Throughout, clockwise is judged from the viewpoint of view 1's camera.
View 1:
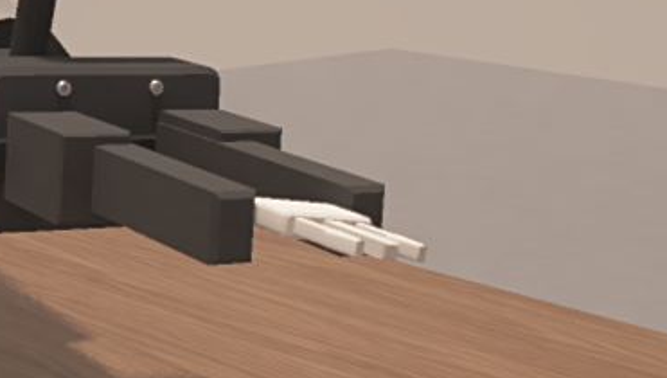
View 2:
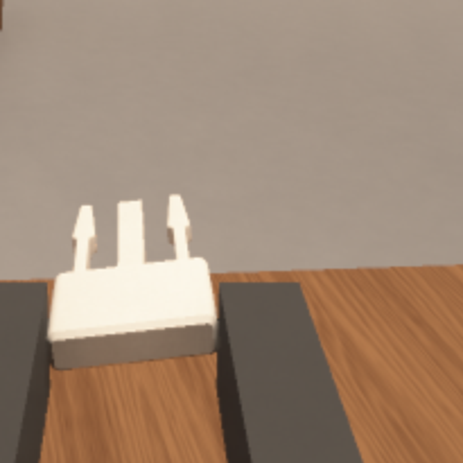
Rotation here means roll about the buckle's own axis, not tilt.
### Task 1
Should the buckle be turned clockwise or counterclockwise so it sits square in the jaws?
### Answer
Counterclockwise
